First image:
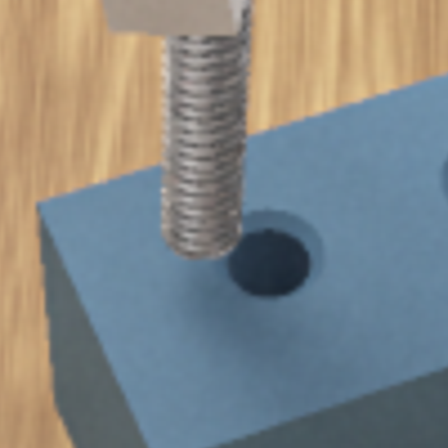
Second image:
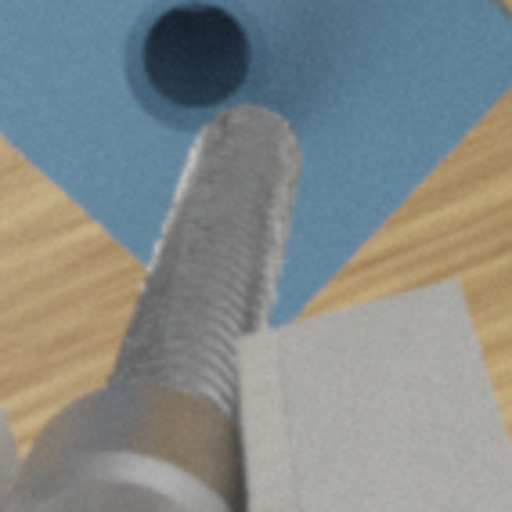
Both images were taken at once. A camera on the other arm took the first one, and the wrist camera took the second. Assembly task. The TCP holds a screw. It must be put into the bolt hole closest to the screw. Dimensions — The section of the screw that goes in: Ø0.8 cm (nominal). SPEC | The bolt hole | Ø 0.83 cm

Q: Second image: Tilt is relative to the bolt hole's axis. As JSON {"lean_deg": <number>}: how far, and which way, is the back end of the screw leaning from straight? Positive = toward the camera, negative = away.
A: {"lean_deg": -2}
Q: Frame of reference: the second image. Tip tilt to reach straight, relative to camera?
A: 2° away from the camera.
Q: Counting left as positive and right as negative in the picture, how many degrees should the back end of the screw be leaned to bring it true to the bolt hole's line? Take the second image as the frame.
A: -9°
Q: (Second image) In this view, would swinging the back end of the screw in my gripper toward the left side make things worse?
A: Yes
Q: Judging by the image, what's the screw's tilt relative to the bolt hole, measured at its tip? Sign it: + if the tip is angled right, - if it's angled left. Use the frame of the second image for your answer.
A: 9°
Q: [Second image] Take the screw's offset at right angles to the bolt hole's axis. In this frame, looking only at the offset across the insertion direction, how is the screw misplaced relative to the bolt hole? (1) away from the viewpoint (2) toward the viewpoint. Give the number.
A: 1
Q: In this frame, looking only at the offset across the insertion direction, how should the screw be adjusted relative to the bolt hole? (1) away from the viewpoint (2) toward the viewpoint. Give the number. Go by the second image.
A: 2
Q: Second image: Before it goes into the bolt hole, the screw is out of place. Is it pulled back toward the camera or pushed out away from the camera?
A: Pushed out
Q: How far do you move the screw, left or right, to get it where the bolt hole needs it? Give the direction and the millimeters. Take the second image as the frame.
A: 3.3 mm left
